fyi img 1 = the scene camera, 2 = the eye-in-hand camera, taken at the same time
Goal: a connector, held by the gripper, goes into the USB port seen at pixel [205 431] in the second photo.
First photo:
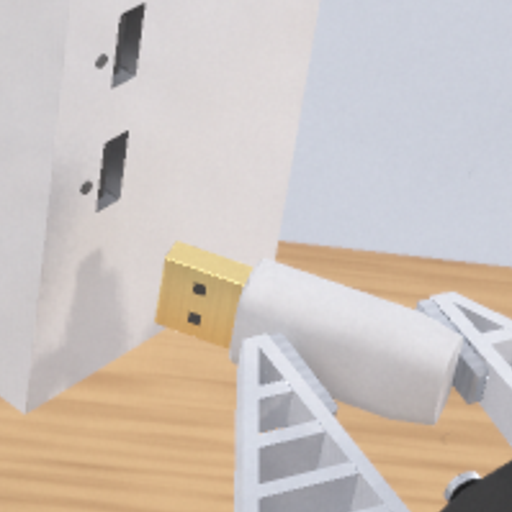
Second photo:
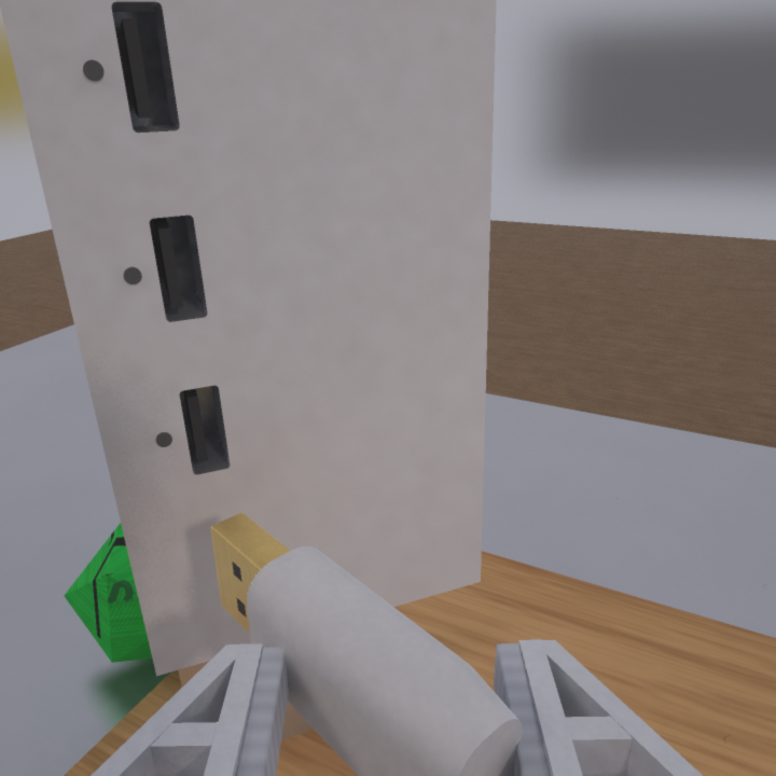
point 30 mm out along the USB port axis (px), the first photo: (273, 281)
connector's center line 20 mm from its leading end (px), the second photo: (330, 647)
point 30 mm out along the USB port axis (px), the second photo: (245, 568)
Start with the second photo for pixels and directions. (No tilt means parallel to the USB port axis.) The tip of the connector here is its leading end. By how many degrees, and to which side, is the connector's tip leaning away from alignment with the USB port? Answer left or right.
21 degrees, left
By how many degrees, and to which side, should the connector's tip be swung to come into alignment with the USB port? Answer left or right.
21 degrees, right
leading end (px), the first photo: (164, 281)
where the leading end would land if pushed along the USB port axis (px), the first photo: (103, 238)
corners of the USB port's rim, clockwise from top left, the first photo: (104, 143), (129, 129), (120, 199), (95, 213)
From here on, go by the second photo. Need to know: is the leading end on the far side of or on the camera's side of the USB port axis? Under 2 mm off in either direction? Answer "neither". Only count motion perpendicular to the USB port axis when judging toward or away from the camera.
far side
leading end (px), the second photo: (231, 558)
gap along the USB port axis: 11.9 mm
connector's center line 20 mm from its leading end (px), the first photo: (299, 329)
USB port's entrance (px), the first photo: (112, 171)
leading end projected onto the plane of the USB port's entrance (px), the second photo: (217, 508)
